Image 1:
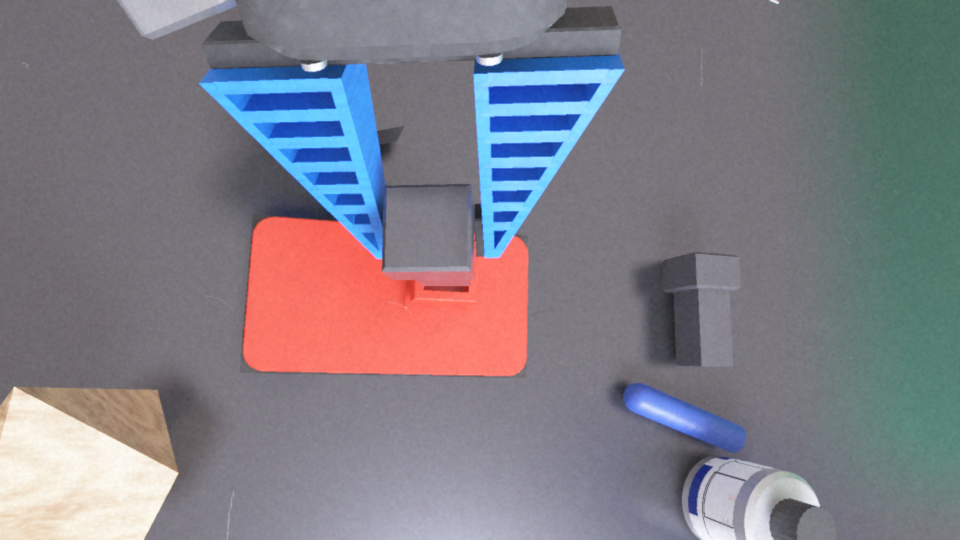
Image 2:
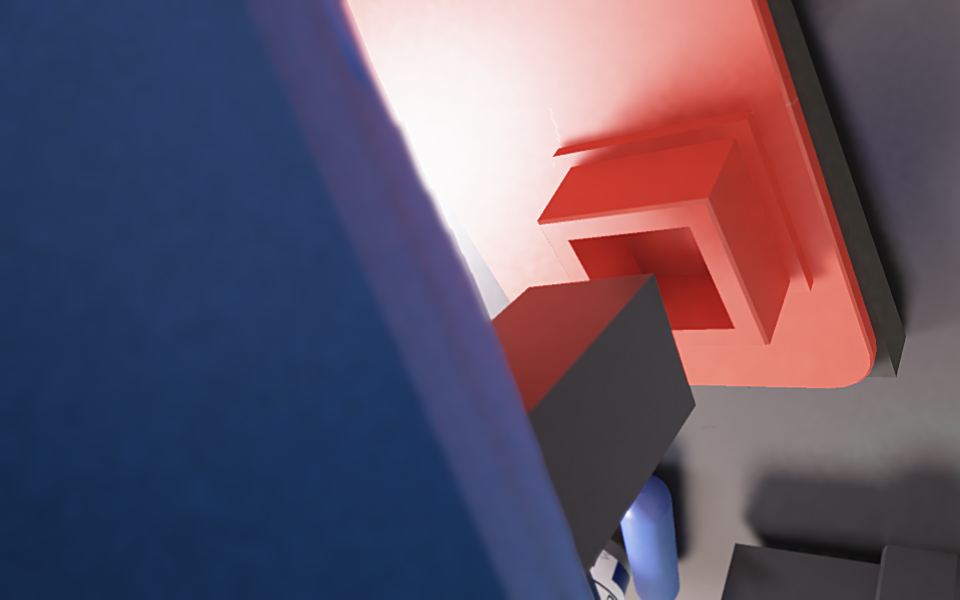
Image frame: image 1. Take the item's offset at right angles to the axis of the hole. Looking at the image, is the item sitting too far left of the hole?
Yes
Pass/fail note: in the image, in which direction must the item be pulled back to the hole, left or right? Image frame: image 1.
Right
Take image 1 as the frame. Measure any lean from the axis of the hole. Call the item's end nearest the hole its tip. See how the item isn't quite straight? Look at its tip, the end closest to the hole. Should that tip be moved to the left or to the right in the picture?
Left
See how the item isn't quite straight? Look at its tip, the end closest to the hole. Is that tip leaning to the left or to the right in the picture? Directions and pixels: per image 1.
Right
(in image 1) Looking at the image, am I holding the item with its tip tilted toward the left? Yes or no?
No
